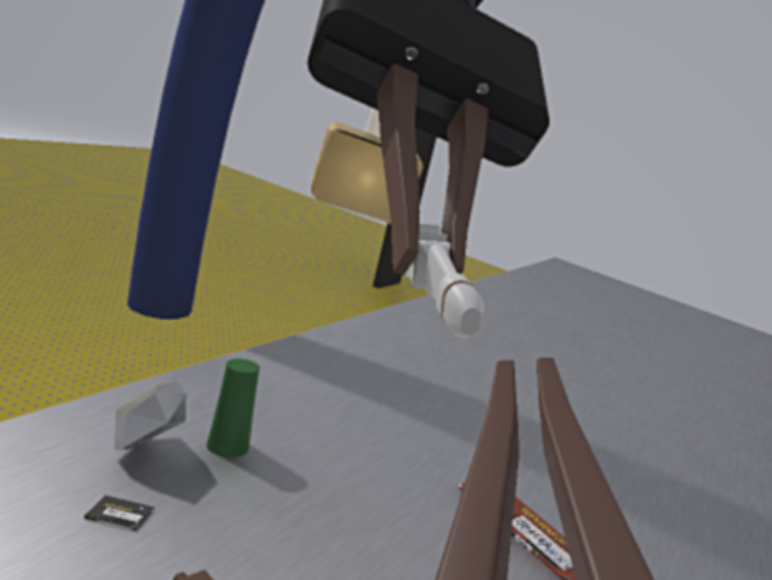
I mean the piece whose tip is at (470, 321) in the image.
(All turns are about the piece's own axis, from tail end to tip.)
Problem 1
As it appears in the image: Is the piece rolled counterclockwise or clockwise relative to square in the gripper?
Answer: Counterclockwise
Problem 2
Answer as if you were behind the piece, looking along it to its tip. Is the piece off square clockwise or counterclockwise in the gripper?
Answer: Clockwise
